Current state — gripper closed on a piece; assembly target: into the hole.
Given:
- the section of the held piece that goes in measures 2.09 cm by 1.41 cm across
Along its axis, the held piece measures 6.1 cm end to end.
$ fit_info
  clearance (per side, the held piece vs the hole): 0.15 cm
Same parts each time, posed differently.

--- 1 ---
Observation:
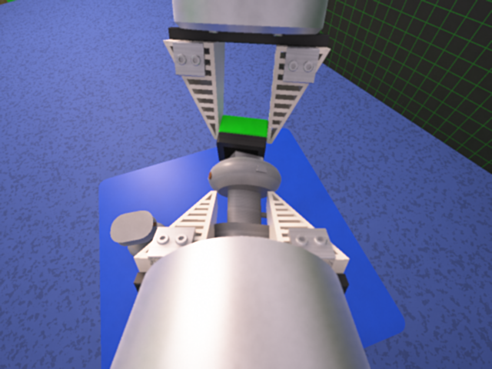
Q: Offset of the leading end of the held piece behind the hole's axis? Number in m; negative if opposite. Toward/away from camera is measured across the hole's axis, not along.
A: -0.0015

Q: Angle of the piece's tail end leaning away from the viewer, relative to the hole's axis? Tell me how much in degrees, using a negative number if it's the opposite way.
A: 4

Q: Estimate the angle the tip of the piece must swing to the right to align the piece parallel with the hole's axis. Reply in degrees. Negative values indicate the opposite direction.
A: 8
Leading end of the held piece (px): [244, 158]

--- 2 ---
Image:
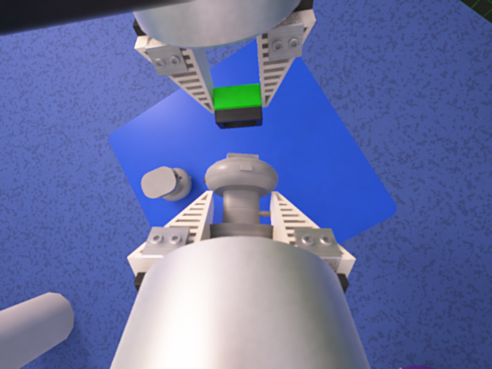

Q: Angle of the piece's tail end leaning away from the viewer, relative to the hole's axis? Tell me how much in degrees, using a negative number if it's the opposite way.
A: -22

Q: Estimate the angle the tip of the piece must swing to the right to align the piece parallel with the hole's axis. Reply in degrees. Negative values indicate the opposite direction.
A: -4
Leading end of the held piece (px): [241, 158]

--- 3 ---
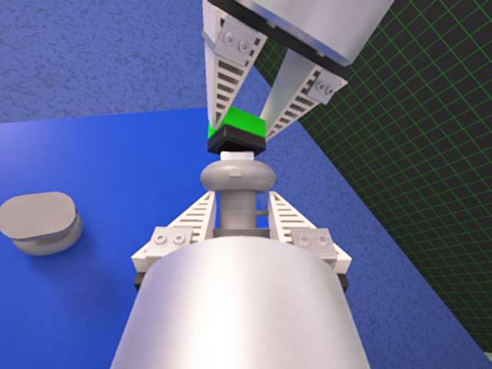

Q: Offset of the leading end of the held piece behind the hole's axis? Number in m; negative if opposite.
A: -0.0022

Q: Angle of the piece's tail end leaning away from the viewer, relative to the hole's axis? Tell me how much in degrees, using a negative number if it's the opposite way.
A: 11

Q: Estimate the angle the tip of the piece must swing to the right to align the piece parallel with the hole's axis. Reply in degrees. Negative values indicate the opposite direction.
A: 1
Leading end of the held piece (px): [238, 155]

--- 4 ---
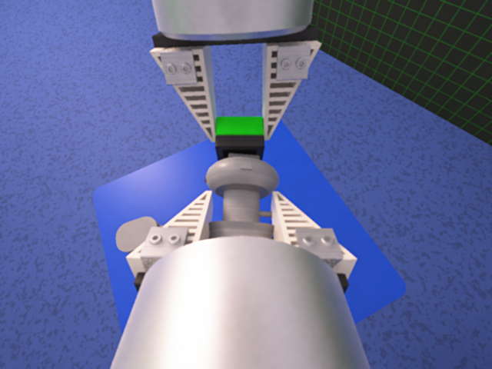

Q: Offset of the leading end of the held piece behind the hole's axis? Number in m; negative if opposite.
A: -0.0008

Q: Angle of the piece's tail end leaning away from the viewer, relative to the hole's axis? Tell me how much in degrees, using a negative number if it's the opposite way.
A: -2

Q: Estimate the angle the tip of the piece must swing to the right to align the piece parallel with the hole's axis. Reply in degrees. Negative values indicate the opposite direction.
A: -2
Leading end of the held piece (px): [242, 159]

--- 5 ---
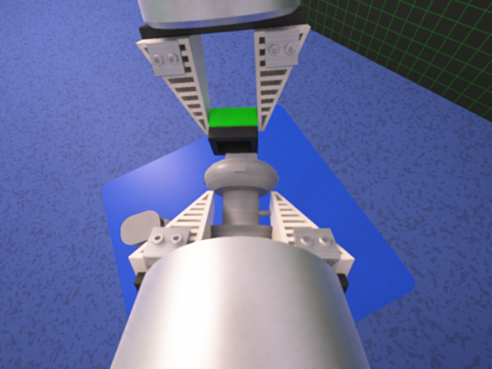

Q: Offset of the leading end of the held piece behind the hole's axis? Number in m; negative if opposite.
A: 0.0002

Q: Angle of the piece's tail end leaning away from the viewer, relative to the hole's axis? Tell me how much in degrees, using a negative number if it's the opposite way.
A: 2

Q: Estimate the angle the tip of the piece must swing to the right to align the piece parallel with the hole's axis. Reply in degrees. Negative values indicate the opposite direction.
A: 0
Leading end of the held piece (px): [241, 157]

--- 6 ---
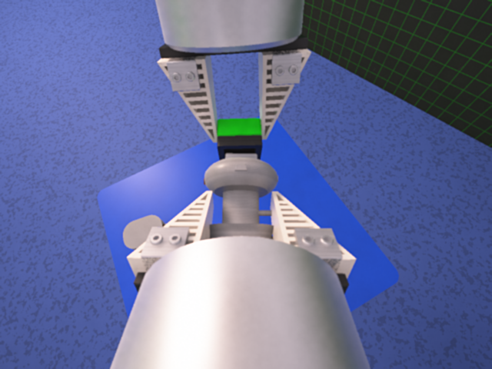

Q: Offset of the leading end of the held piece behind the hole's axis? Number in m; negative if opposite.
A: -0.0148

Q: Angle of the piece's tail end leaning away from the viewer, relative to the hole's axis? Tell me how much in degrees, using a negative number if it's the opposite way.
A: 1

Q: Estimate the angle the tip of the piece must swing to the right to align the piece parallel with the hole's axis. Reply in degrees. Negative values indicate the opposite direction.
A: -2
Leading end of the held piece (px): [241, 158]

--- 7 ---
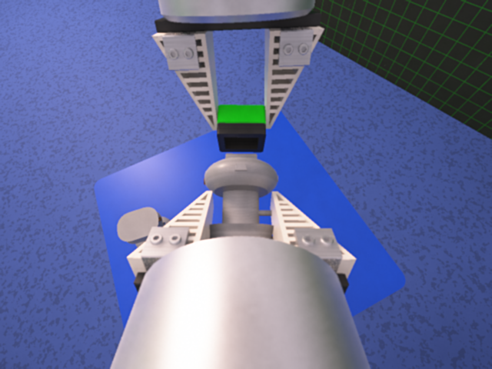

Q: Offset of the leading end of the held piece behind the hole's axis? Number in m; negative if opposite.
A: 0.0000

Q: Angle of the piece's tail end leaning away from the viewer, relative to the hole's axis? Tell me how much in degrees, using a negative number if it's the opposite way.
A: 0

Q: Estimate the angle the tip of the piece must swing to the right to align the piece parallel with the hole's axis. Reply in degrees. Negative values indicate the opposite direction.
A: 0
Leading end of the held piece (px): [241, 158]

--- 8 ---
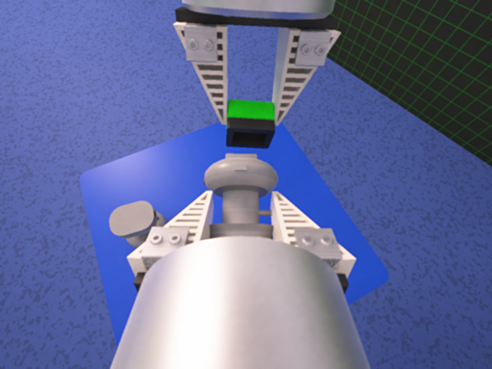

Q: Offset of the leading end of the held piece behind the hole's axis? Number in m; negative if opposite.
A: -0.0013

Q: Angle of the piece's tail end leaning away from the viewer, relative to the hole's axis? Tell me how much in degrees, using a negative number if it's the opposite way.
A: 0

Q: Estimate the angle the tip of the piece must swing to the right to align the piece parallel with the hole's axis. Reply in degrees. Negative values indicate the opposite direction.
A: 0
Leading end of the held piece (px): [241, 158]
